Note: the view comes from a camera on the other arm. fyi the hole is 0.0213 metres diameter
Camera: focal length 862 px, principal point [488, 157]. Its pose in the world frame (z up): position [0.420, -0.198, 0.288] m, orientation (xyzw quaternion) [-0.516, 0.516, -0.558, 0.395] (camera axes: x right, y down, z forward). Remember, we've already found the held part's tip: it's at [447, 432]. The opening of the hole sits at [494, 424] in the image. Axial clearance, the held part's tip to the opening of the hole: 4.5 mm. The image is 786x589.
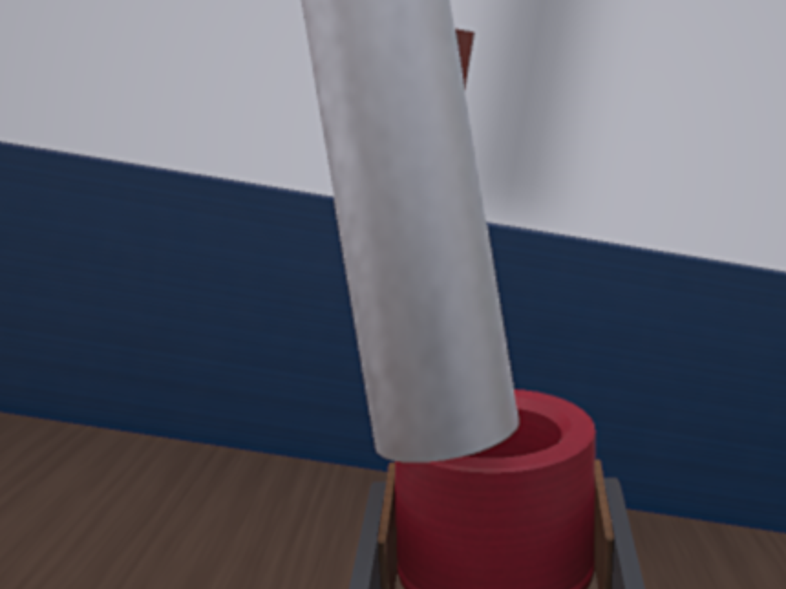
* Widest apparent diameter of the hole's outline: 135 px
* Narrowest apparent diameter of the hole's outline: 54 px
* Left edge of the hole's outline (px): [426, 426]
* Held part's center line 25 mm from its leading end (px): [418, 258]
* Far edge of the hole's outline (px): [492, 399]
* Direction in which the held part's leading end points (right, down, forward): [0.16, 0.99, 0.03]
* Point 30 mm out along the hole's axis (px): [491, 236]
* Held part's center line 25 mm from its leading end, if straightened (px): [444, 258]
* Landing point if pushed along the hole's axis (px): [448, 462]

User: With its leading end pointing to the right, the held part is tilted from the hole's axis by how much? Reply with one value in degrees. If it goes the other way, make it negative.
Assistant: 8

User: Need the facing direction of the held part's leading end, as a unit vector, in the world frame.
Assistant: [-0.08, -0.31, -0.95]

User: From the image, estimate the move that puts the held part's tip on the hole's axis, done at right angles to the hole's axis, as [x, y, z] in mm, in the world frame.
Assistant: [12.2, -8.5, 1.6]

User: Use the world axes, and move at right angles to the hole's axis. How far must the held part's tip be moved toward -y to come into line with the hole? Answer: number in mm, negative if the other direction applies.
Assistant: 8.5

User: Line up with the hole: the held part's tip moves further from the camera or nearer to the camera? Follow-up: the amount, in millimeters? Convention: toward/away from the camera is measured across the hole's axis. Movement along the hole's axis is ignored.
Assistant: 13.2 mm further

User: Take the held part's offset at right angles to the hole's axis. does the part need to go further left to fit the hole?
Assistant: no

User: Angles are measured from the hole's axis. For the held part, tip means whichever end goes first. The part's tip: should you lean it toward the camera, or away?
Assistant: away

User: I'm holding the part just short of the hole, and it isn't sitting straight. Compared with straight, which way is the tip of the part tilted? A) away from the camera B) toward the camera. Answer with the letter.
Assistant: B
